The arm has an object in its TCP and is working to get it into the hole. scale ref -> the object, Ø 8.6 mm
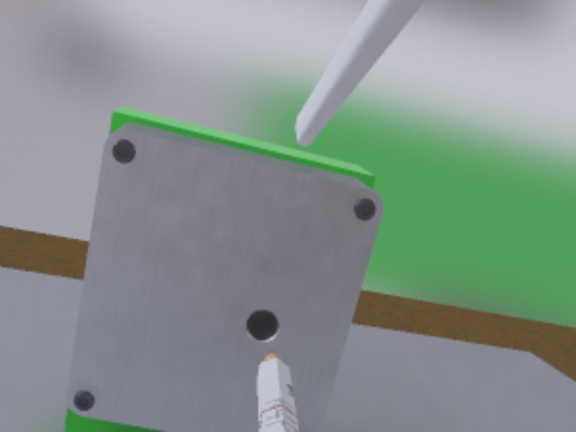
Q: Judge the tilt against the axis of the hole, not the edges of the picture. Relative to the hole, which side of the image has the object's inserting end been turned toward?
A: Right
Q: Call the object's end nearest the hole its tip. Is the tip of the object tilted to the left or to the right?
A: The tip is tilted to the right.
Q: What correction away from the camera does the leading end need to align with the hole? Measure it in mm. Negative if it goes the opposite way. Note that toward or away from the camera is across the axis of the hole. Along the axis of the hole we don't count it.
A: -0.4
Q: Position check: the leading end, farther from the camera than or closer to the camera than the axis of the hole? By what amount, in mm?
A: Farther, 0.4 mm
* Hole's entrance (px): (262, 325)
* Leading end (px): (271, 352)
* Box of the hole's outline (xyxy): [247, 310, 278, 340]
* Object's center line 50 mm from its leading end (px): (278, 424)
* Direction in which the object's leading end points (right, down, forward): [-0.03, -0.40, 0.92]
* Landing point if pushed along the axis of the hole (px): (265, 326)
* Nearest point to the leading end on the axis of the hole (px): (268, 351)
